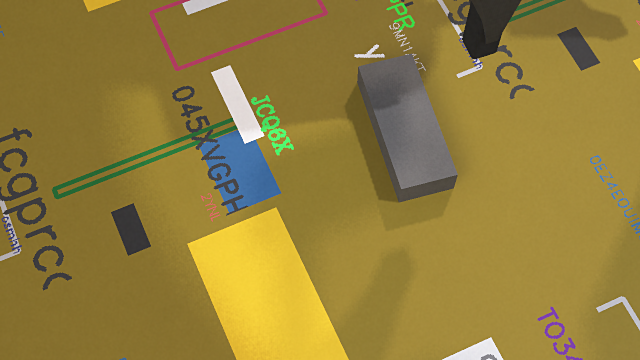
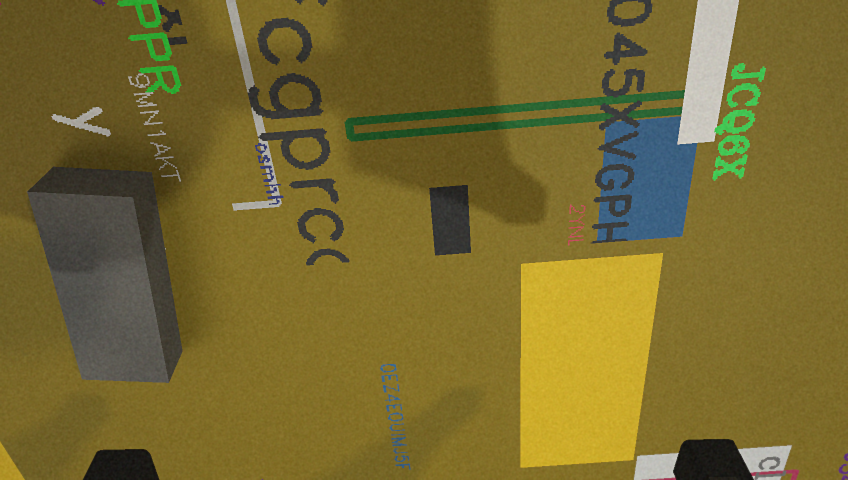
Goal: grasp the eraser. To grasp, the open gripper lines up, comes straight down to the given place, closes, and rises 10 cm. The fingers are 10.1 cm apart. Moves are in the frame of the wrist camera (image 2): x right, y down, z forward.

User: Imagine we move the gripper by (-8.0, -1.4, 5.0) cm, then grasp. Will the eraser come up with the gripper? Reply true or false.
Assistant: true

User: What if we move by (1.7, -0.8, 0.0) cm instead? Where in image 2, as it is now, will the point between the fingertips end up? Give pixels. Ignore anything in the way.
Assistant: (504, 421)

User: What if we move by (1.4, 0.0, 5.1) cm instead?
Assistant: (470, 397)

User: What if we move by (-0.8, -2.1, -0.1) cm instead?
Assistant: (376, 356)

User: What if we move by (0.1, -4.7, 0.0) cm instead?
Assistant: (424, 220)

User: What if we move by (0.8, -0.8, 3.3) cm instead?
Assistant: (452, 382)

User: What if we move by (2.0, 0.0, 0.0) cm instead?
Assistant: (520, 460)
